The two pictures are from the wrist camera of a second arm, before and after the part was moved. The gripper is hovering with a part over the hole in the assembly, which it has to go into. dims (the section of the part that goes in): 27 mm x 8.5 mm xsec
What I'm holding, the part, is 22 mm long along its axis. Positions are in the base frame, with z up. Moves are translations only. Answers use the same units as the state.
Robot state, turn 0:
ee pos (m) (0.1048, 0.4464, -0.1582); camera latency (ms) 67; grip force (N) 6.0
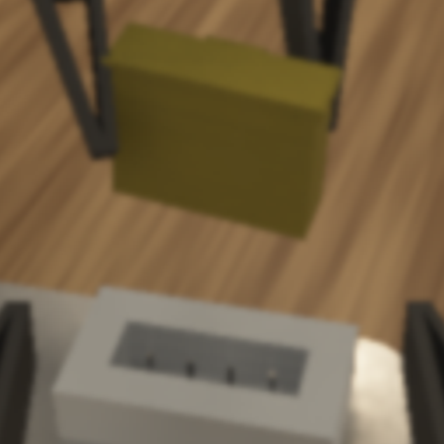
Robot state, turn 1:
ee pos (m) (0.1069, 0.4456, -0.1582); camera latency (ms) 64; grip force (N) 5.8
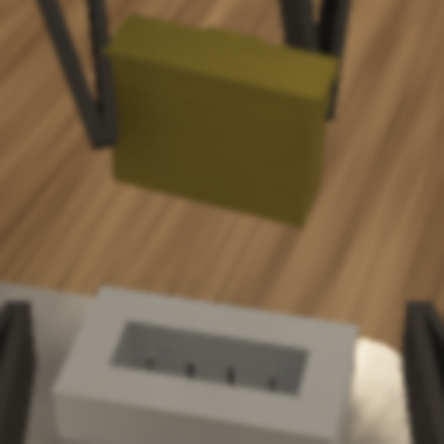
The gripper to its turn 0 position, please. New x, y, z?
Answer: (0.1048, 0.4464, -0.1582)
